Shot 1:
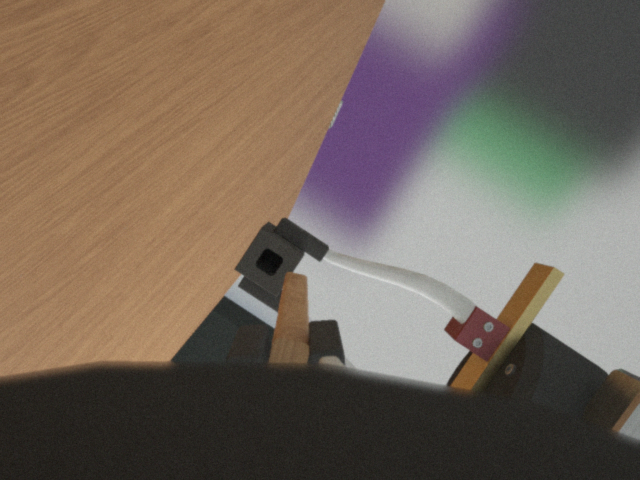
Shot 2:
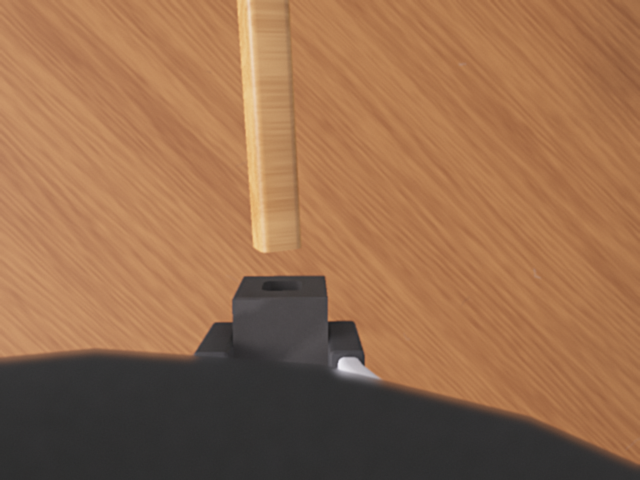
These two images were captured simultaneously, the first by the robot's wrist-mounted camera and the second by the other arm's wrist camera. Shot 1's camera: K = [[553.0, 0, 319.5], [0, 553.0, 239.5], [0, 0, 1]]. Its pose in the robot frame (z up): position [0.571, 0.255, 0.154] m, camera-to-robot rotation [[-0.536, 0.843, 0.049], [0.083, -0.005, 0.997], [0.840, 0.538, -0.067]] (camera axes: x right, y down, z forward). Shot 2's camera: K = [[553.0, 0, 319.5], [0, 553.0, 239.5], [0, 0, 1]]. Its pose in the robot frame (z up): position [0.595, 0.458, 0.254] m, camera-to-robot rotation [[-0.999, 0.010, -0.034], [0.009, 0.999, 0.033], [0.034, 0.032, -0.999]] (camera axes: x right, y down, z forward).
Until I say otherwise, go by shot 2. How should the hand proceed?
Swing the held part's rear end 2.2° right, pivoting on its tip. Roll it 20.1° clockwise, as seen from its rear end. Shift the held part 0.9 mm right and 12.5 mm farther from the camera. Then slide it straight in.
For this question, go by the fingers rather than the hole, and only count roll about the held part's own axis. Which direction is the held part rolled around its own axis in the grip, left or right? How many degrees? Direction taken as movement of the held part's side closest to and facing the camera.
17.0° left
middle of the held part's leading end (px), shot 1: (294, 284)
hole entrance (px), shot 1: (269, 262)
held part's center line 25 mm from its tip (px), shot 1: (293, 299)
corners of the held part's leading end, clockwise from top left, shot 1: (286, 270), (308, 275), (303, 297), (281, 292)
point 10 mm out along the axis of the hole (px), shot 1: (267, 265)
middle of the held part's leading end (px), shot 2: (277, 246)
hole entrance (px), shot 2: (282, 285)
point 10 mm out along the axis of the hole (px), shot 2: (281, 242)
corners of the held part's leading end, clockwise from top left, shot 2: (251, 245), (290, 241), (304, 248), (262, 253)
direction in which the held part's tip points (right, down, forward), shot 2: [0.04, 0.98, 0.19]
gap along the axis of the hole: 11.4 mm
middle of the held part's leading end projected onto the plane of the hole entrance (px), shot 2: (278, 300)
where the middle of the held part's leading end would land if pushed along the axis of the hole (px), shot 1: (295, 279)
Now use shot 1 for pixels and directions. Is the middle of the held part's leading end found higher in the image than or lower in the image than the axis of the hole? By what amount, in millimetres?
7.1 mm lower
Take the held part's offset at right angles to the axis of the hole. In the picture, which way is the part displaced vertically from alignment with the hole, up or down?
Down
